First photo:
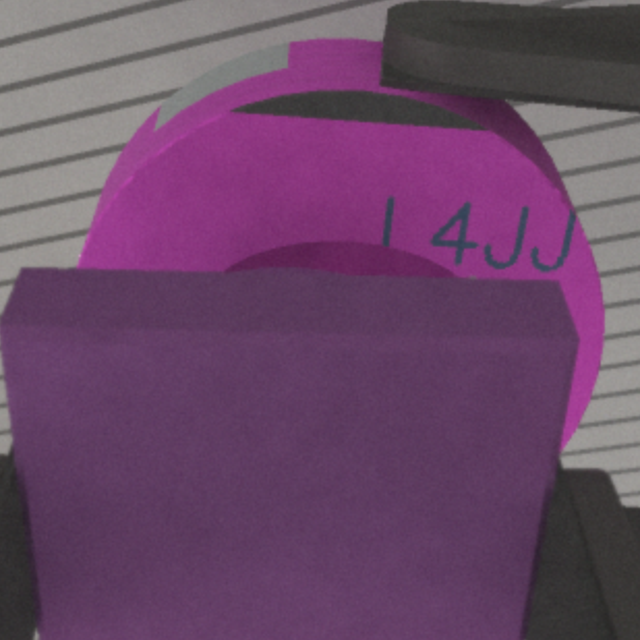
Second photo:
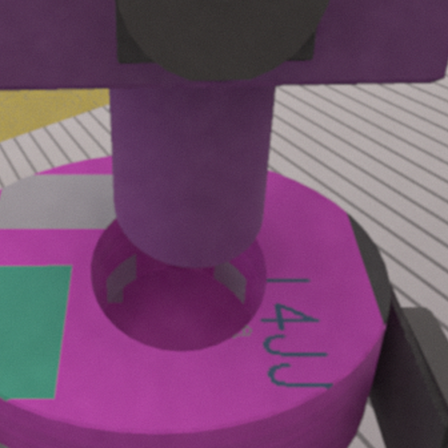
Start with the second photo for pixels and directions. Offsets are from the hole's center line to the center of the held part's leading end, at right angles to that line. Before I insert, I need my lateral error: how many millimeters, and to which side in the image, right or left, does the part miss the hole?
1.3 mm, right
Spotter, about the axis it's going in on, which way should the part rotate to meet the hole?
Clockwise
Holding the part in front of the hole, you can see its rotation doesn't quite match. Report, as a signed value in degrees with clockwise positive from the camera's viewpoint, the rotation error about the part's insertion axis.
-3 degrees
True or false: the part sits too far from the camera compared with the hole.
True
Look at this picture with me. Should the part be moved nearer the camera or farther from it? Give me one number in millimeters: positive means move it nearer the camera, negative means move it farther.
+7.3 mm
